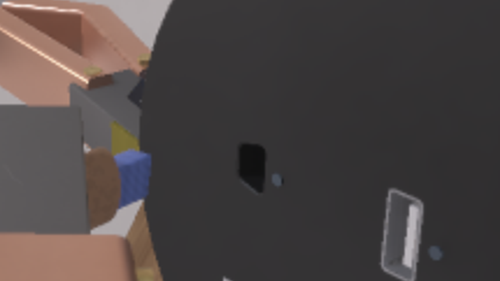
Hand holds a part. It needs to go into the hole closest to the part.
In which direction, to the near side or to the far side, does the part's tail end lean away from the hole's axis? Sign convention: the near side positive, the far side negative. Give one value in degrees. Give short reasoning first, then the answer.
If it were straight, the part would be seen about 53° from end-on
It's seen about 51° from end-on
Its tail end leans 53 - 51 = 2° to the near side, so its tip points to the far side
Answer: +2
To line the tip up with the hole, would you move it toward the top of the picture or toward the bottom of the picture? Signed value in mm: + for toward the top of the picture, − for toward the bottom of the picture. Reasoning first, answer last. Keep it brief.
Tip at (138, 170), hole at (250, 166)
Gap along the axis ≈ 23.2 mm
Pushed straight in, it lands at (249, 126)
Its miss has a component of 37.3 px toward the top of the picture
Scale that way ≈ 6.37 px/mm
Offset = 37.3 / 6.37 = 5.9 mm
Answer: -5.9
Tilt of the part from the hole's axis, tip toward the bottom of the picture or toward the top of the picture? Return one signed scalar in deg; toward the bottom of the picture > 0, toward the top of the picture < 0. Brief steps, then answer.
Tip at (138, 170)
10 mm back along its center line: (87, 191)
If it were straight, that would be at (85, 191)
The difference has a component of 1.4 px toward the bottom of the picture
At about 7.11 px/mm, that's 1.4 / 7.11 = 0.2 mm
Its tail end leans asin(0.2 / 10) = 1° that way, so its tip points toward the top of the picture
Answer: -1
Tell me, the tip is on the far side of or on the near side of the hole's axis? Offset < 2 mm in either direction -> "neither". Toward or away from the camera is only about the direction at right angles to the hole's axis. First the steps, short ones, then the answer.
Tip at (138, 170), hole at (250, 166)
Gap along the axis ≈ 23.2 mm
Pushed straight in, it lands at (249, 126)
Its miss has a component of 14.8 px to the near side
Scale that way ≈ 4.3 px/mm
Offset = 14.8 / 4.3 = 3.4 mm
Answer: Near side
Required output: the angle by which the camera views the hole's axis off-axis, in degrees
48°
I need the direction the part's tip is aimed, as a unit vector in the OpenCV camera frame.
[0.76, -0.29, 0.58]
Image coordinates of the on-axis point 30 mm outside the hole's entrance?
(106, 227)
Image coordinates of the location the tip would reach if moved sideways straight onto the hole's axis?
(141, 212)
